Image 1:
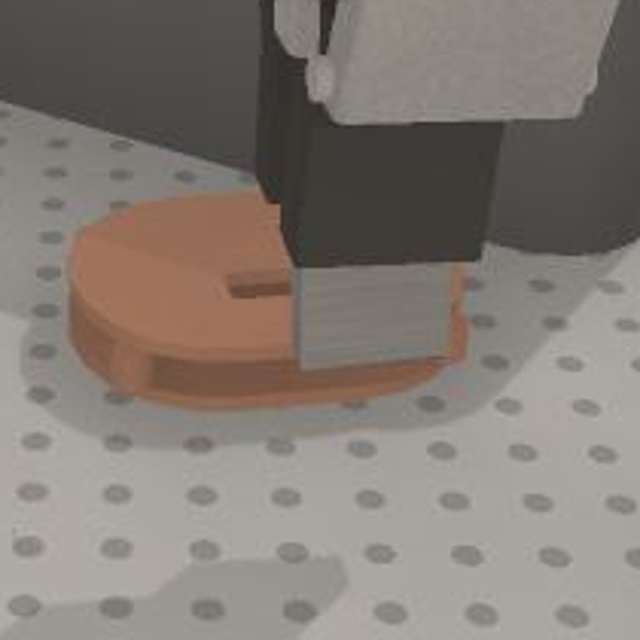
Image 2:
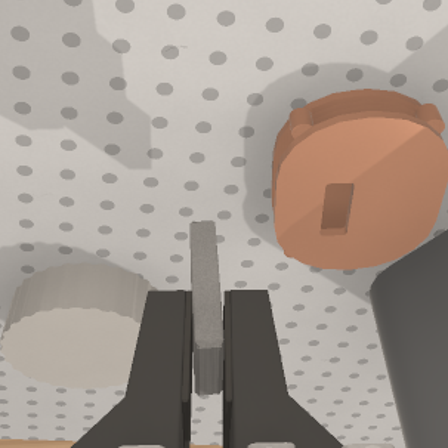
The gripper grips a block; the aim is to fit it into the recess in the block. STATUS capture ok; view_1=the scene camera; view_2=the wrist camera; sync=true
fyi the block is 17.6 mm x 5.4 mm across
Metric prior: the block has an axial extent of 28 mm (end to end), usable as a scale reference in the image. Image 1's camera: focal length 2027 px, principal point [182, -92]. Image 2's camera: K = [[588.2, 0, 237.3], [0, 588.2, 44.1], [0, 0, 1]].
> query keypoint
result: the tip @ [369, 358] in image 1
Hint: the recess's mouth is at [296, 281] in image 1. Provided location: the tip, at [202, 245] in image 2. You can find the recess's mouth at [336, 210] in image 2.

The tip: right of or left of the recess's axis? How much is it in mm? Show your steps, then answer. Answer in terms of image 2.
Tip at [202, 245], recess at [336, 210]
Gap along the axis ≈ 8.3 mm
Pushed straight in, it lands at [202, 214]
Its miss has a component of 133.7 px left
Scale that way ≈ 4.29 px/mm
Offset = 133.7 / 4.29 = 31.2 mm
=> Left, 31.2 mm

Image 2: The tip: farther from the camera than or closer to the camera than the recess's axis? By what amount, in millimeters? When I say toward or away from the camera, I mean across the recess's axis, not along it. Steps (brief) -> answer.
Image 2: tip at [202, 245], recess at [336, 210]
Image 1: tip at [369, 358], recess at [296, 281]
Let g be the gap along the axis, d the offset away from image 2's camera, and s the offset to the right in image 2
s ≈ -31.2 mm
In image 2 it looks 2.0 mm out along the axis: 0.79 g + 0.6 d + 0.08 s = 2.0
In image 1 it looks 9.1 mm across the axis (right is positive): 0.92 d - 0.39 s = 9.1
Solving: g = 8.2 mm, d = -3.3 mm
=> Closer, 3.3 mm

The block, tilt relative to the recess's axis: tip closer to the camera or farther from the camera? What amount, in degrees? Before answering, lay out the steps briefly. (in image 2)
Tip at [202, 245]
20 mm back along its center line: [207, 331]
If it were straight, that would be at [201, 334]
The difference has a component of 2.3 px closer to the camera
At about 2.8 px/mm, that's 2.3 / 2.8 = 0.8 mm
Its rear end leans asin(0.8 / 20) = 2° that way, so its tip points farther from the camera
=> Farther, 2°

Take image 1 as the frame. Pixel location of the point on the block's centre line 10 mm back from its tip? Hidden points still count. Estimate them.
[371, 280]

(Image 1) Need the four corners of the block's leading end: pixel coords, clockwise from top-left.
[296, 356], [433, 342], [443, 360], [304, 374]

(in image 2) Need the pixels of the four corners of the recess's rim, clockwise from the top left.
[325, 183], [354, 182], [346, 234], [319, 236]

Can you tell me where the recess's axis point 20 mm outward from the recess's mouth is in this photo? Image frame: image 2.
[353, 288]

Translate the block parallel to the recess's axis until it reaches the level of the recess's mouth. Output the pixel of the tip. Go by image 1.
[364, 419]
